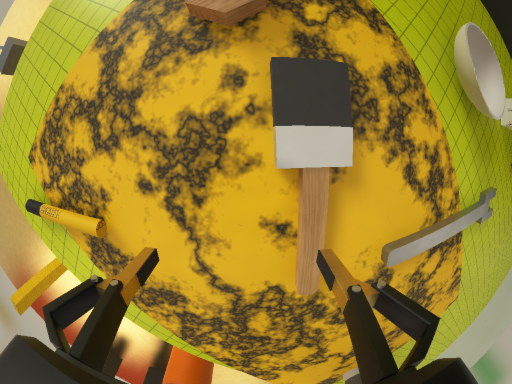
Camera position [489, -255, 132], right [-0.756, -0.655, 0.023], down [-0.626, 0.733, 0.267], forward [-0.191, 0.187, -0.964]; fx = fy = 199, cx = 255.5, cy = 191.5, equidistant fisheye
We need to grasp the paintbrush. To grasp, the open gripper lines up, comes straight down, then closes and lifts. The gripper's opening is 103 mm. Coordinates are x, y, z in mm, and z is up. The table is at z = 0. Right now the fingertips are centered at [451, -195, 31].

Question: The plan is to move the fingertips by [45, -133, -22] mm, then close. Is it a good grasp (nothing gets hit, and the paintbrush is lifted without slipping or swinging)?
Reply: No.

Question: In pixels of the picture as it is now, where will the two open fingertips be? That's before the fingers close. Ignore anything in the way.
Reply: [237, 49] and [380, 68]

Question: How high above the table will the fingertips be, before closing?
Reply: 9 mm

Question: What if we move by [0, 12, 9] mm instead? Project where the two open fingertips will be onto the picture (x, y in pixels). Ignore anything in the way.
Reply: [146, 271] and [307, 276]

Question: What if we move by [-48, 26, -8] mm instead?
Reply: [199, 303] and [327, 299]

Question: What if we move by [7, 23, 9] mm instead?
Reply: [132, 273] and [286, 282]

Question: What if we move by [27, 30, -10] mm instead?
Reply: [121, 247] and [254, 256]

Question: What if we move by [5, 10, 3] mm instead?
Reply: [144, 260] and [301, 265]
